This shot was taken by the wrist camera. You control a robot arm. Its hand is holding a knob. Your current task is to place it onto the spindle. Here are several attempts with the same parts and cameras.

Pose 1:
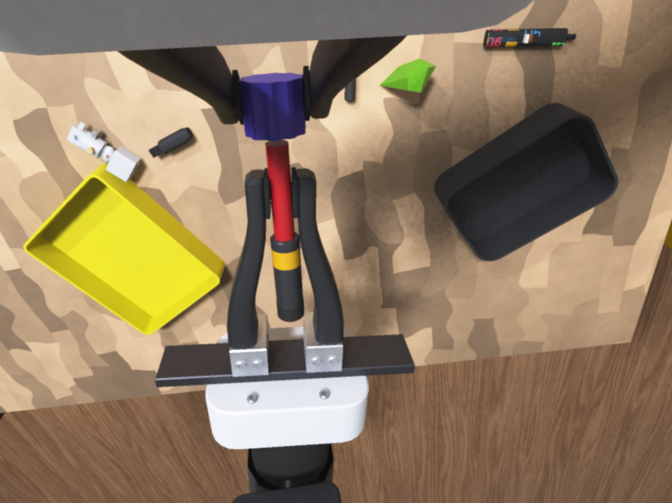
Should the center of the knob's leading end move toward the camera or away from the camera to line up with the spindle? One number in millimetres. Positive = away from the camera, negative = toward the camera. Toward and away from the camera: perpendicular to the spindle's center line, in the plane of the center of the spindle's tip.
0.0
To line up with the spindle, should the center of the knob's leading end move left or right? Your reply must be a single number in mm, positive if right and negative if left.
0.0
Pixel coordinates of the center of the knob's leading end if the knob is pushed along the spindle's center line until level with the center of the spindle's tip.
[276, 142]

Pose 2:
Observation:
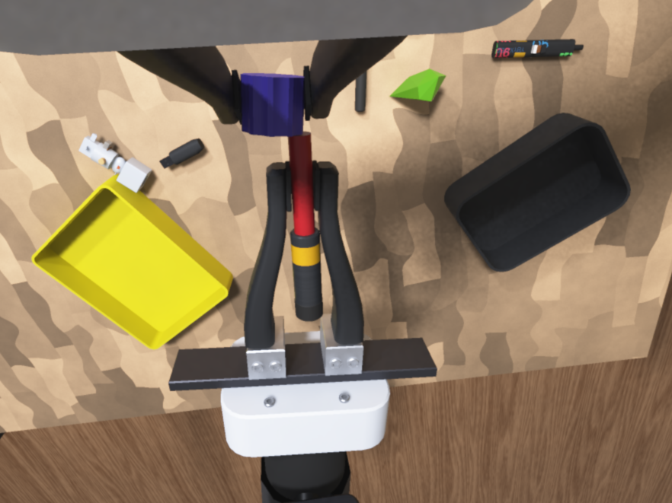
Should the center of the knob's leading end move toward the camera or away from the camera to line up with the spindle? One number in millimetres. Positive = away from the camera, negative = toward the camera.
0.7
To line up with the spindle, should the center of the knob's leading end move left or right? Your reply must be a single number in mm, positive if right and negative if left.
9.5
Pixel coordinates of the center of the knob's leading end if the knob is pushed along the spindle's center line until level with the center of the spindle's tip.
[273, 135]

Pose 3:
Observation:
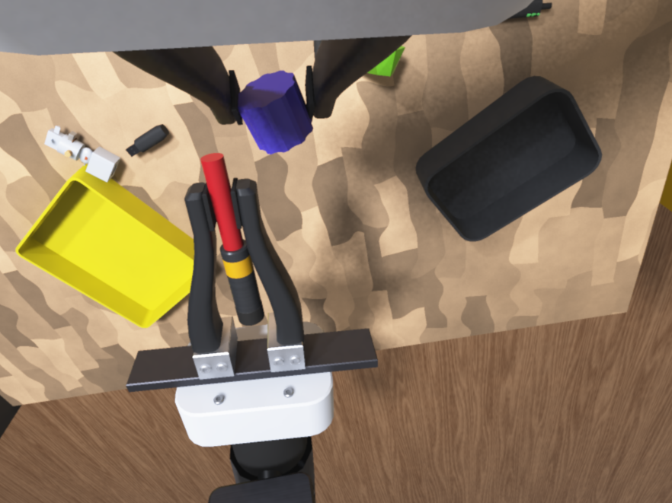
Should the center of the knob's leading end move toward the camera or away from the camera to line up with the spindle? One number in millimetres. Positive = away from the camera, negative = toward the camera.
-0.2
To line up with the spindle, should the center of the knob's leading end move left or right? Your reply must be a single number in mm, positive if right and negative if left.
-28.4
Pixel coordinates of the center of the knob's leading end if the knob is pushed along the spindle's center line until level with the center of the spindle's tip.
[286, 144]

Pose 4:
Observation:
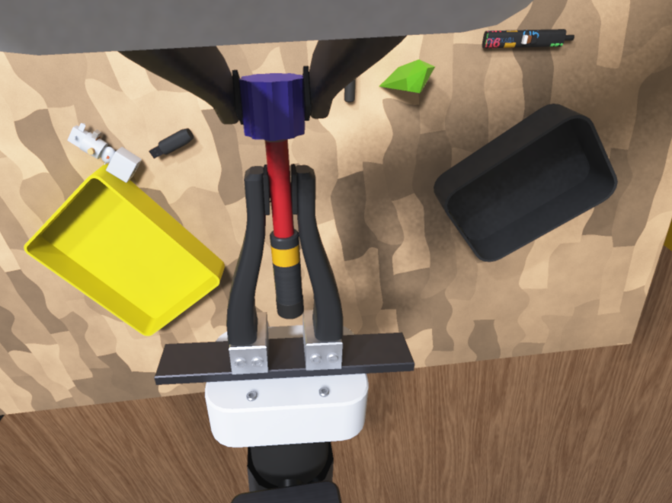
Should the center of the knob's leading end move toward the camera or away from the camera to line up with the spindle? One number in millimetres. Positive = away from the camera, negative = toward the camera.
1.6
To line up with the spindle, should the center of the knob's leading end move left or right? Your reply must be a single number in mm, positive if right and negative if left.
0.2
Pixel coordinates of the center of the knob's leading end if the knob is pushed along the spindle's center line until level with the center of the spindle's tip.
[275, 140]

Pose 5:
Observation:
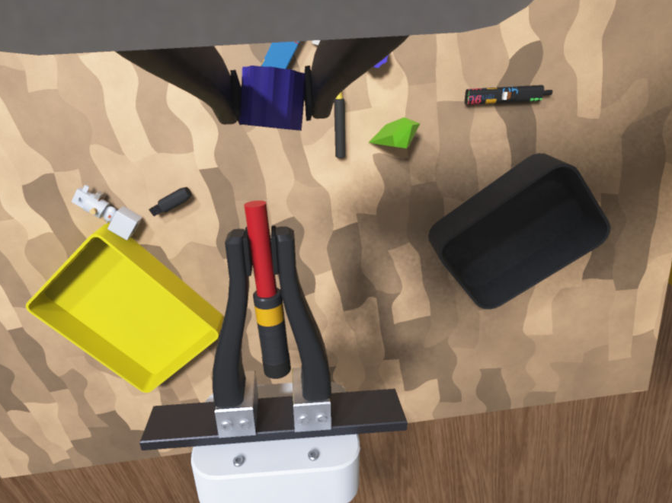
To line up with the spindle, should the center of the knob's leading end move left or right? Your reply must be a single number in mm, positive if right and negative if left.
-9.3
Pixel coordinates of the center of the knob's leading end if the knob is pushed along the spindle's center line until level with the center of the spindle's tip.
[279, 201]

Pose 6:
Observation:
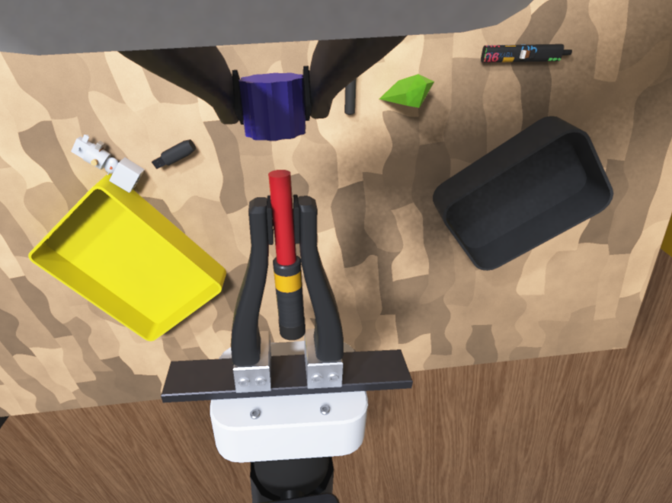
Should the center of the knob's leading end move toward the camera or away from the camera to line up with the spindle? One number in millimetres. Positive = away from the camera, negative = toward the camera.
0.0
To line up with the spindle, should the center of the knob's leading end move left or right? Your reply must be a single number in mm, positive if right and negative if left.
0.0
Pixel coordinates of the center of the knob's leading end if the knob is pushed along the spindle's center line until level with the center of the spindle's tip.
[279, 173]

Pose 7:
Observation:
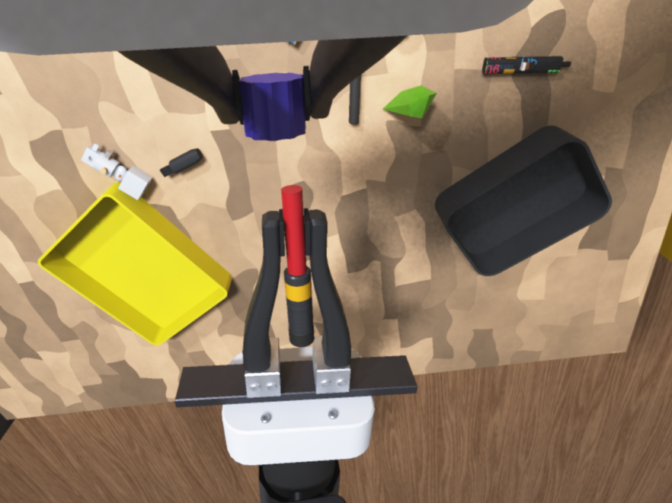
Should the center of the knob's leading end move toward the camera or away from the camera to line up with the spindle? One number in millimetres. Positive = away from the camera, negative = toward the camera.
3.8
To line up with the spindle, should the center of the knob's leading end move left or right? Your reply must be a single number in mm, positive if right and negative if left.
4.4
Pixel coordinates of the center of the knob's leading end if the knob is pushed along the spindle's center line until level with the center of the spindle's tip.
[281, 193]

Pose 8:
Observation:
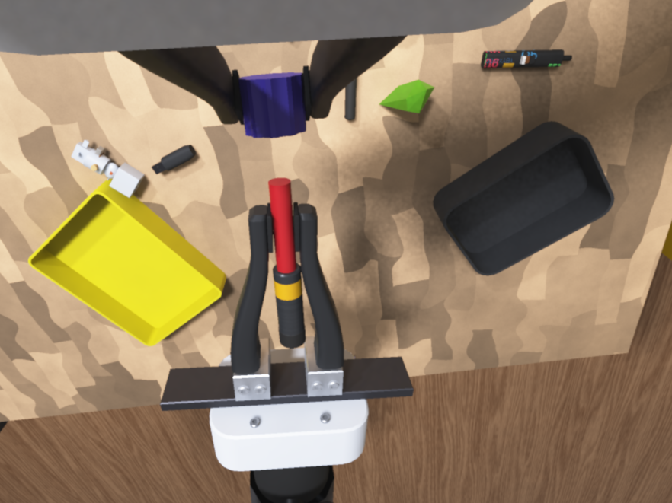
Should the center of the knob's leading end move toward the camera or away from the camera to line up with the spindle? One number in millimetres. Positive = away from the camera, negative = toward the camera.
-1.7
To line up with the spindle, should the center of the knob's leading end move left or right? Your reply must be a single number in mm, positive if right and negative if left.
-0.4
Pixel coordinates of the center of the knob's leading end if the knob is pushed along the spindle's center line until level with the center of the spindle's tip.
[280, 179]
